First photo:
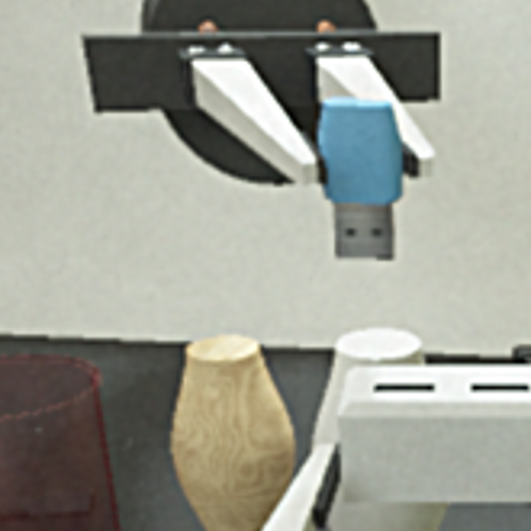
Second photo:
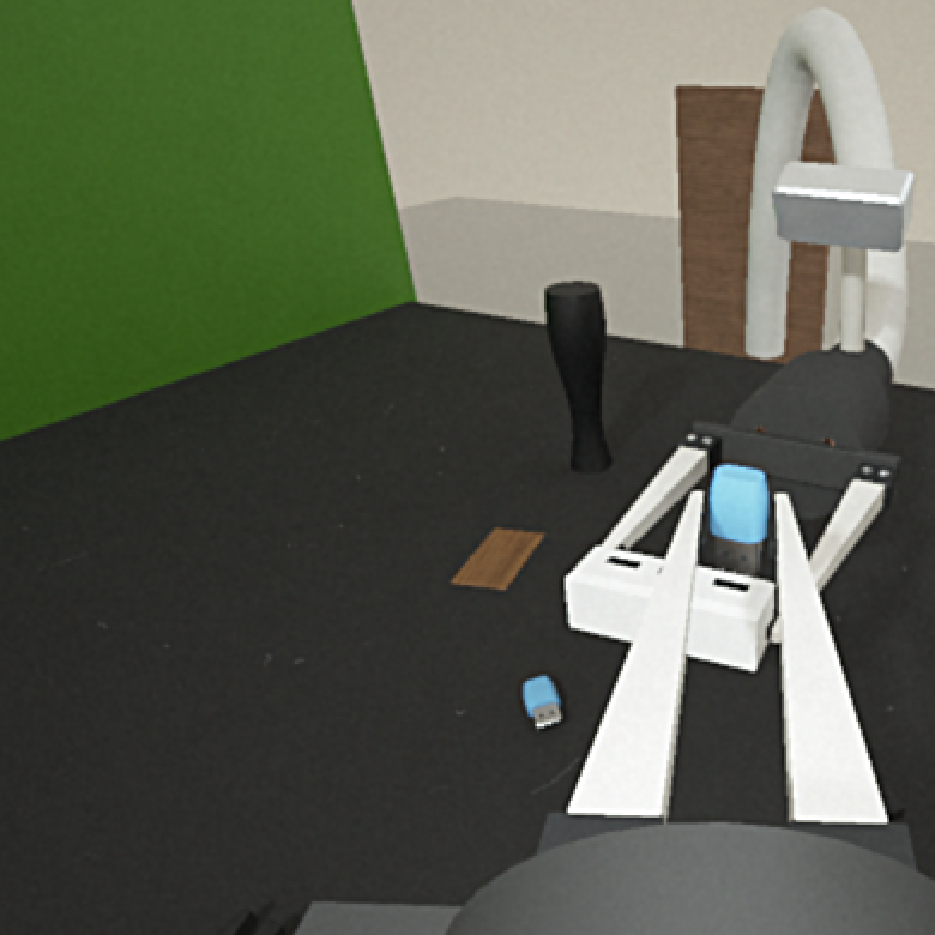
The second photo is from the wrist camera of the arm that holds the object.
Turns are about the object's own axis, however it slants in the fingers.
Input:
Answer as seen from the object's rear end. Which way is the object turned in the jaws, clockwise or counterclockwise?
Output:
clockwise
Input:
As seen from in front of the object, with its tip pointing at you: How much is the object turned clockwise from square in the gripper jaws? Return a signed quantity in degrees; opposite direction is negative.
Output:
-19
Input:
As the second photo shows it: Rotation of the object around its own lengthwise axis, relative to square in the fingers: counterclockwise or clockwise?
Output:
clockwise
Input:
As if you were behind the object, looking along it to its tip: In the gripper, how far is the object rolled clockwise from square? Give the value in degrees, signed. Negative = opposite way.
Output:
19
